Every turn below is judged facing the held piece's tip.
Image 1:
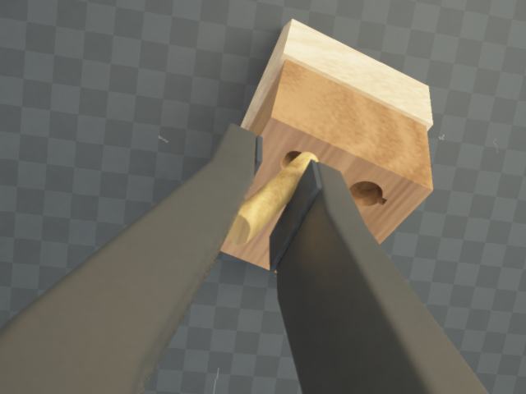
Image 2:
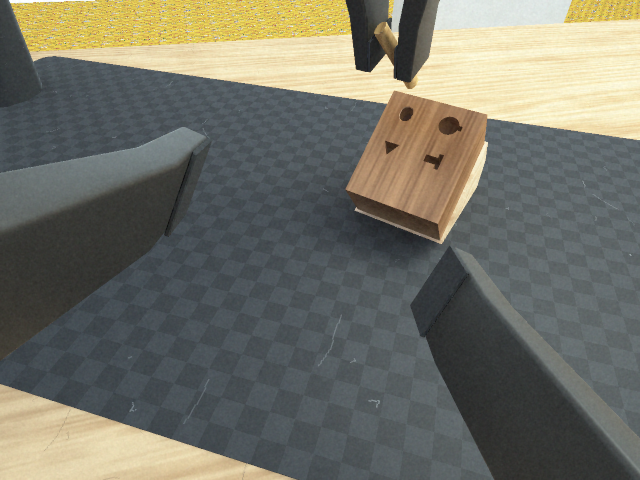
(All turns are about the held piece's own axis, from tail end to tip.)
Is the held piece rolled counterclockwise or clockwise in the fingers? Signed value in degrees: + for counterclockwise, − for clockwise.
-10
